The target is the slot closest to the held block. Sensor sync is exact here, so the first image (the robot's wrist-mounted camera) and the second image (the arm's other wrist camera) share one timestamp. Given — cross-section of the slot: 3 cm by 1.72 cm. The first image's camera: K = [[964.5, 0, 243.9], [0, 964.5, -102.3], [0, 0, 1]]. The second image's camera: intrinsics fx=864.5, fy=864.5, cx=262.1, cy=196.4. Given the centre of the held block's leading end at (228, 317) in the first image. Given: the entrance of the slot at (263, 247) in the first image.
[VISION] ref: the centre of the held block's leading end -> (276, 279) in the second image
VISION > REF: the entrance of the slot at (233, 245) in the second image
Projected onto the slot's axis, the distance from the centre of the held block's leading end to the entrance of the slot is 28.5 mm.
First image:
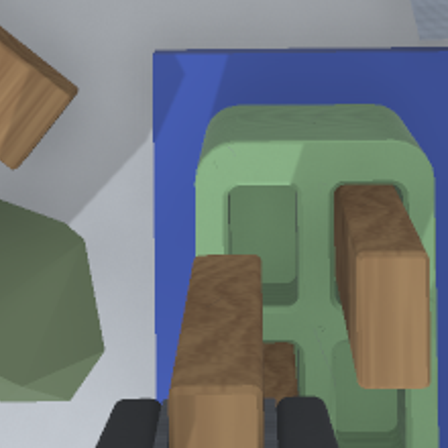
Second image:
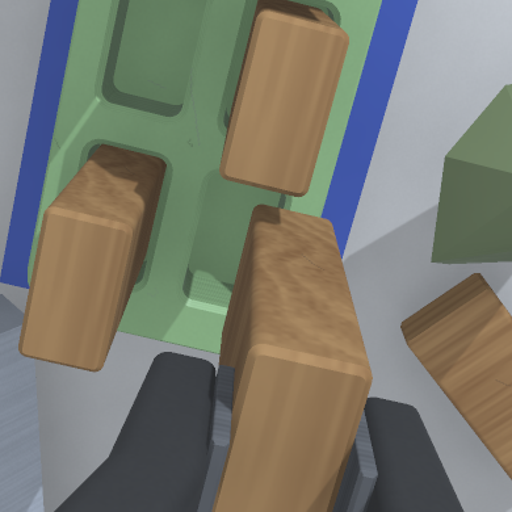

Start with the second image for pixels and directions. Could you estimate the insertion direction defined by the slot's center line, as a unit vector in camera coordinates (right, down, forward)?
[0.00, -0.27, 0.96]
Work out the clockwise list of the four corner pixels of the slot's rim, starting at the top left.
(210, 171), (289, 190), (254, 316), (179, 299)
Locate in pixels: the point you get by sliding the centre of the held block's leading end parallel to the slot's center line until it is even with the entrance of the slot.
(274, 232)
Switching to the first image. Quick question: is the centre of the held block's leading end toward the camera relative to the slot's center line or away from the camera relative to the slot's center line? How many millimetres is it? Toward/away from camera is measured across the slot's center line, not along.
Away, 5.4 mm
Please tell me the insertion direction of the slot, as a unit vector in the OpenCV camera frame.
[0.01, 0.01, 1.00]
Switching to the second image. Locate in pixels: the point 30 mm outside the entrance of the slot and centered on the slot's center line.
(228, 298)
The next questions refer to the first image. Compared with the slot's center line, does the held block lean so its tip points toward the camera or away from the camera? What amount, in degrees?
0°
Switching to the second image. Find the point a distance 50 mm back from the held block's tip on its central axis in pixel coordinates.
(282, 419)
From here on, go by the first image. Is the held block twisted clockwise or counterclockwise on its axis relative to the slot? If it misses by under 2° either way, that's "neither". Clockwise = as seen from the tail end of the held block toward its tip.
neither
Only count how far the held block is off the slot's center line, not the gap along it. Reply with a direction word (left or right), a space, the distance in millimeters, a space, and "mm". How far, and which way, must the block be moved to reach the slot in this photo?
right 7.6 mm
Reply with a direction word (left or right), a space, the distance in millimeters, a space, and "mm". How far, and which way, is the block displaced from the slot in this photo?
left 7.6 mm
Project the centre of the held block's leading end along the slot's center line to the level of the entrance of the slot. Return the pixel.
(232, 268)
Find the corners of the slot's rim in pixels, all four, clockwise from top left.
(227, 187), (297, 186), (299, 308), (229, 308)
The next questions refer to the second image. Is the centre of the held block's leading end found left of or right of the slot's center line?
Right
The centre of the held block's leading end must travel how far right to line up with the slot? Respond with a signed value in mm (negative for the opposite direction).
-8.8
